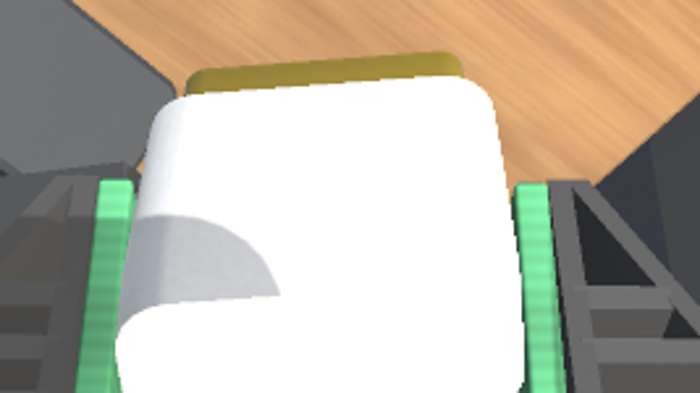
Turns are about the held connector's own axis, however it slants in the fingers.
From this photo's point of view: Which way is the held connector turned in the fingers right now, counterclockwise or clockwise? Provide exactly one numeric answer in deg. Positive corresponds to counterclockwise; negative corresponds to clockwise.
6
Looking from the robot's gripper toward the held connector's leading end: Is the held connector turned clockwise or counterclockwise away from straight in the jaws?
counterclockwise
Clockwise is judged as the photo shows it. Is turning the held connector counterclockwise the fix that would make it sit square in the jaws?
no
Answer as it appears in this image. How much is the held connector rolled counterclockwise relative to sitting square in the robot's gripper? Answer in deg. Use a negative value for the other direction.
6
